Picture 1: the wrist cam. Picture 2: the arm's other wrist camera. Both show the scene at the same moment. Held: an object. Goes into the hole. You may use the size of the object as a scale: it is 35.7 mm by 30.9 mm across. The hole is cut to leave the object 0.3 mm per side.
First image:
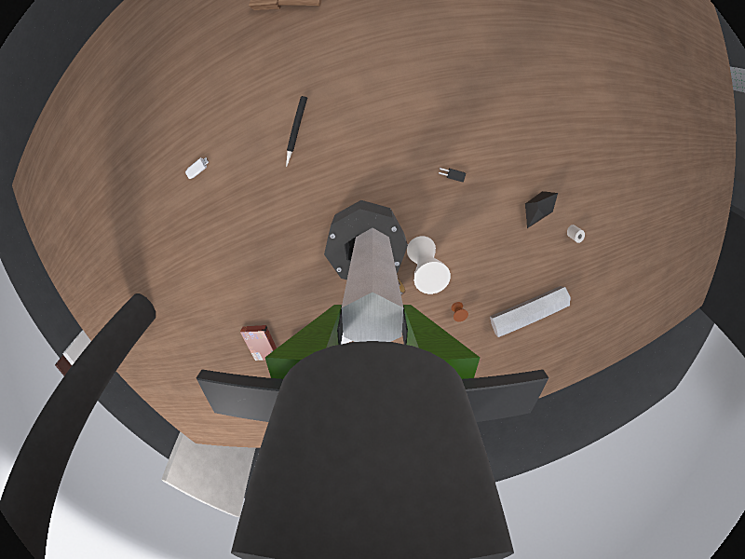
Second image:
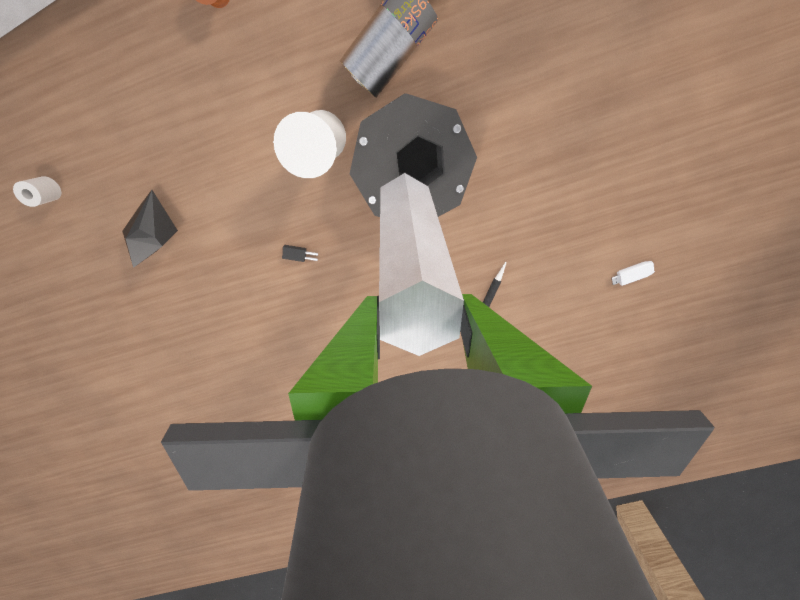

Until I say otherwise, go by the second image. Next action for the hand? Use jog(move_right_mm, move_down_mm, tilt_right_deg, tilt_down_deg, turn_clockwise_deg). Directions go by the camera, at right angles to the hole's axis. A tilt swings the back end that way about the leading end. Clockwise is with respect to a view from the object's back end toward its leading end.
jog(12.2, -18.6, -1, -6, -7)
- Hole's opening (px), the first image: (360, 250)
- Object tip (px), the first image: (372, 246)
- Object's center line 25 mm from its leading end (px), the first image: (372, 254)
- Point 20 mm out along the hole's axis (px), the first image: (360, 259)
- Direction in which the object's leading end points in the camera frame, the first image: [0.00, -0.42, 0.91]
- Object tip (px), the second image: (404, 200)
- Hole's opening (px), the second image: (420, 163)
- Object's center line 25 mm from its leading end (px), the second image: (406, 214)
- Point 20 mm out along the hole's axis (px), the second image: (422, 168)
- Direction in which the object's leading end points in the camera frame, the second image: [-0.03, -0.56, 0.83]
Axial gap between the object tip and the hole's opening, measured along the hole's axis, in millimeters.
Unclear at this size: roughly 6 to 36 mm. A closer look would help.
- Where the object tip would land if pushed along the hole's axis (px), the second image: (402, 190)
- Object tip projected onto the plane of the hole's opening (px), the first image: (372, 234)
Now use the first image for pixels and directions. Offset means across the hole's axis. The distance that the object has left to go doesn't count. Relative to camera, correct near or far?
Far
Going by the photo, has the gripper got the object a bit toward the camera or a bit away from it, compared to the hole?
A bit toward the camera, 19 mm.
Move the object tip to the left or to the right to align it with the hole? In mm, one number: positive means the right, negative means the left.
-12
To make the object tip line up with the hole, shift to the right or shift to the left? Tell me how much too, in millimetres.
12 mm left
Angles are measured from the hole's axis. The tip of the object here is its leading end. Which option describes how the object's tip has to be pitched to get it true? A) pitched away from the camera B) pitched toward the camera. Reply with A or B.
B
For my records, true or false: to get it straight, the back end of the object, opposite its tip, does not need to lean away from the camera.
False
